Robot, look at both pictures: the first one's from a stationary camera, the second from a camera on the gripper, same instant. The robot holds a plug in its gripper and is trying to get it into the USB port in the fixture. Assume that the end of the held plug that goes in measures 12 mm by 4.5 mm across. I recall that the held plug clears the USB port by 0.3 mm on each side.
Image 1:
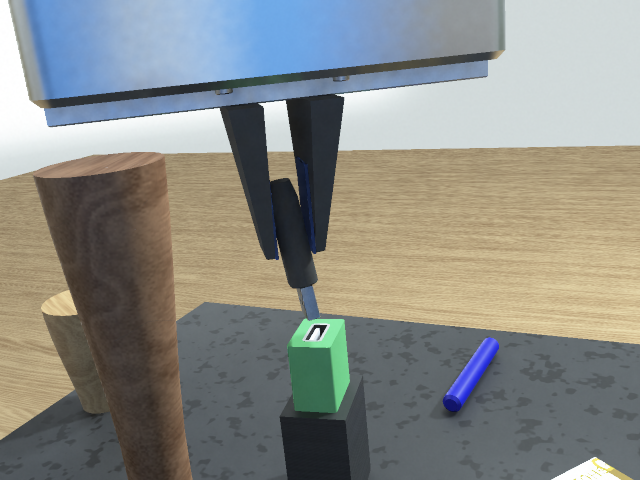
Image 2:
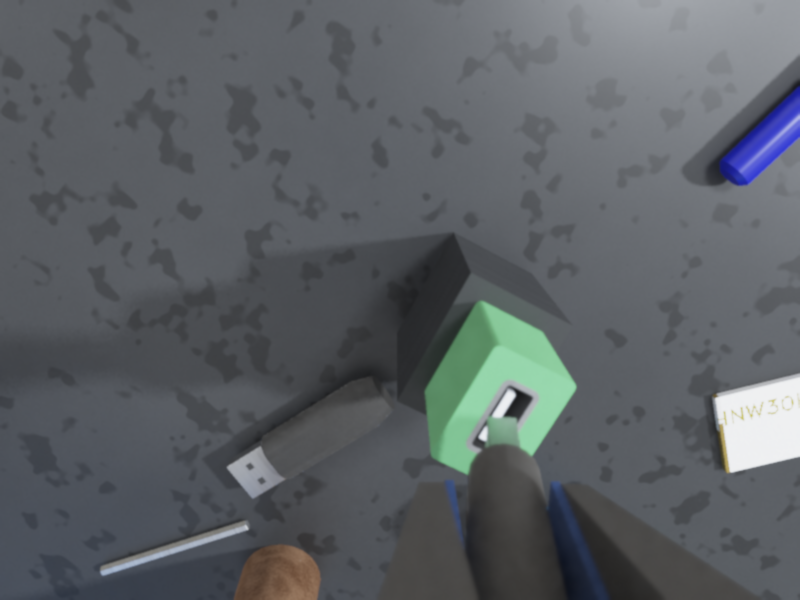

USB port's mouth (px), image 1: (316, 332)
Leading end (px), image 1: (311, 314)
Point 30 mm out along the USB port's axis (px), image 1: (308, 251)
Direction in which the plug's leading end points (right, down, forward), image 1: [0.23, 0.95, 0.22]
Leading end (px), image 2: (499, 452)
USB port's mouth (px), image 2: (502, 420)
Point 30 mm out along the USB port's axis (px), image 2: (539, 533)
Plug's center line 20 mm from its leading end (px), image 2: (505, 519)
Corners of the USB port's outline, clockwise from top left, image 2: (508, 383), (534, 396), (496, 456), (470, 444)
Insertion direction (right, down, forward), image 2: [0.00, -0.29, 0.96]
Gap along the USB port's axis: 7.7 mm
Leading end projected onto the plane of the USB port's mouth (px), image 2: (492, 429)
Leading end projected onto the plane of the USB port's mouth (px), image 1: (313, 334)
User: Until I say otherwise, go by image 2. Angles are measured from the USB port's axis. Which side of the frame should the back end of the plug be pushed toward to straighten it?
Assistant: Right
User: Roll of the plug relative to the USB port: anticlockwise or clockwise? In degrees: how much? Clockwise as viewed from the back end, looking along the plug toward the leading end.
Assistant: 27 degrees anticlockwise
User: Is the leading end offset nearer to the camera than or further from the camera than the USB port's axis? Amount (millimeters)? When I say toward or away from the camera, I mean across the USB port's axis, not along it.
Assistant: 1.0 mm further
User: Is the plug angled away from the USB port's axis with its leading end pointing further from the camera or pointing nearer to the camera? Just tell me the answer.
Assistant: Further
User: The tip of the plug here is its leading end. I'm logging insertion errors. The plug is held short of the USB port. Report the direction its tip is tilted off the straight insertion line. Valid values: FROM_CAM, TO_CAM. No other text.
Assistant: FROM_CAM
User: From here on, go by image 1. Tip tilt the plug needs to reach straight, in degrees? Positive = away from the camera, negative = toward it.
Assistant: +4°
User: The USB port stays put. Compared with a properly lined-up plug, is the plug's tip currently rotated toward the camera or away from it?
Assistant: The tip is rotated 4° toward the camera.
